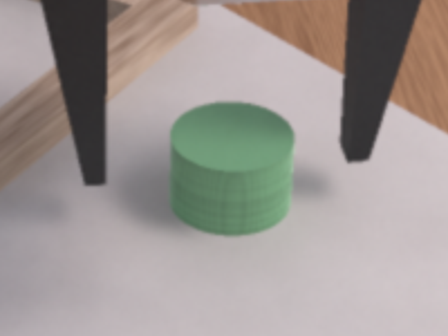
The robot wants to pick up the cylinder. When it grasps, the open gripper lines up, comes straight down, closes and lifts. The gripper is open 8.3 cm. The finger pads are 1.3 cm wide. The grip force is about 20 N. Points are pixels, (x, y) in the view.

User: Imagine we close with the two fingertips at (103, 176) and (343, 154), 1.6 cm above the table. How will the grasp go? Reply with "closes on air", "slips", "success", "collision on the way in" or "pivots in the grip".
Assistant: success
